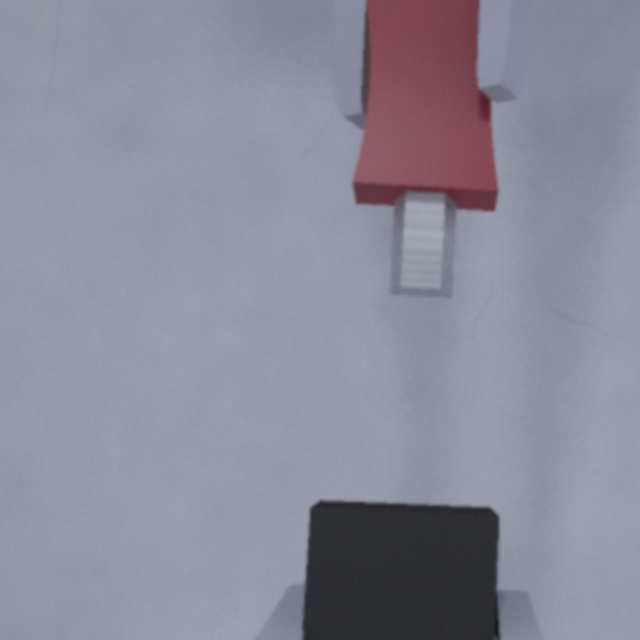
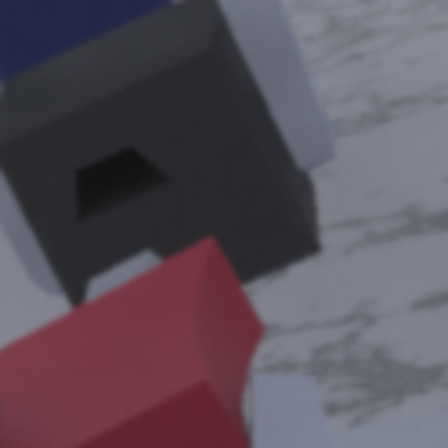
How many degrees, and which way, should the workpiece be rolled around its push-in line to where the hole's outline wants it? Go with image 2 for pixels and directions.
4° clockwise.
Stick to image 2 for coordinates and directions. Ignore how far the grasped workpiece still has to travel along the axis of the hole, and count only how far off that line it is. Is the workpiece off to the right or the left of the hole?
It's off to the right.
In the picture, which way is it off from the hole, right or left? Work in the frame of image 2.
right
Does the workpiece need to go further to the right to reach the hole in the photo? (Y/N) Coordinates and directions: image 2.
N
